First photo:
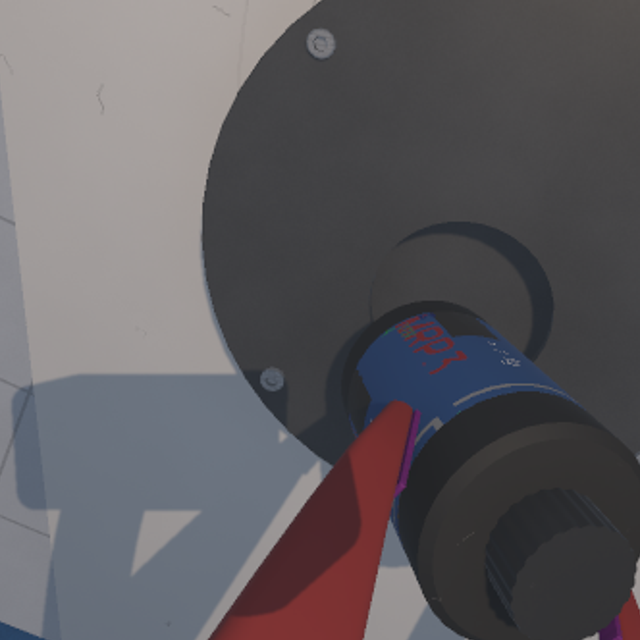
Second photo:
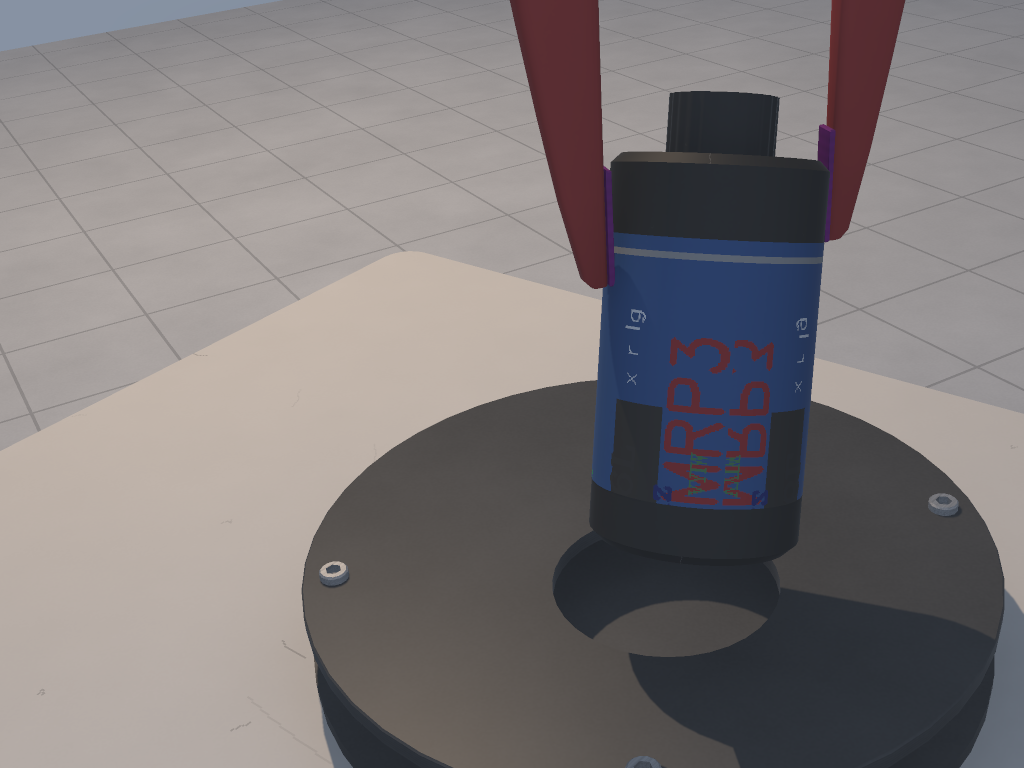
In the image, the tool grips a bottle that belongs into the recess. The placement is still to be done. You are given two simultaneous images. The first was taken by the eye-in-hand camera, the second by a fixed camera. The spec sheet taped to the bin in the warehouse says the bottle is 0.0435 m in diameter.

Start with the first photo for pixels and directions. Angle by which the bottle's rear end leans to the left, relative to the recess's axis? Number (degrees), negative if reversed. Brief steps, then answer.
Leading end at (424, 379)
50 mm back along its center line: (488, 467)
If it were straight, that would be at (399, 493)
The difference has a component of 83.0 px to the right
At about 4.97 px/mm, that's 83.0 / 4.97 = 16.7 mm
Its rear end leans asin(16.7 / 50) = 20° that way, so its leading end points to the left
=> -20

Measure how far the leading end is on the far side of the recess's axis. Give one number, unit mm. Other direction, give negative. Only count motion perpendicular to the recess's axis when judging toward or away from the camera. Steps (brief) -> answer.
The first photo: leading end at (424, 379), recess at (461, 311)
The second photo: leading end at (691, 537), recess at (665, 580)
Let g be the gap along the axis, d the offset away from the first photo's camera, and s the offset to the right in the first photo
s ≈ -6.4 mm
In the first photo it looks 18.8 mm out along the axis: 0.38 g + 0.92 d + 0.04 s = 18.8
In the second photo it looks 8.8 mm out along the axis: 0.79 g - 0.37 d + 0.5 s = 8.8
Solving: g = 20.9 mm, d = 12.1 mm
=> 12.1

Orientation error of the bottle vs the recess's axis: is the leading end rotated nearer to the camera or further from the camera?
Further
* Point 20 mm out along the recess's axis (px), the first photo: (456, 341)
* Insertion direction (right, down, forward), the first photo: [0.01, -0.40, 0.92]
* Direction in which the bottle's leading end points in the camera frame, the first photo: [-0.34, -0.30, 0.89]
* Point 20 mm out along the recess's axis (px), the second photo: (663, 507)
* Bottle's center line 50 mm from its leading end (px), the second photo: (709, 300)
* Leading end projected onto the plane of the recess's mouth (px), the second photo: (691, 615)
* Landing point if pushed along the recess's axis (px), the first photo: (431, 345)

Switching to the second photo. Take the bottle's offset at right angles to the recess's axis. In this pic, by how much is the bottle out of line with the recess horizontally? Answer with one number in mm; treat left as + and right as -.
-5.9 mm
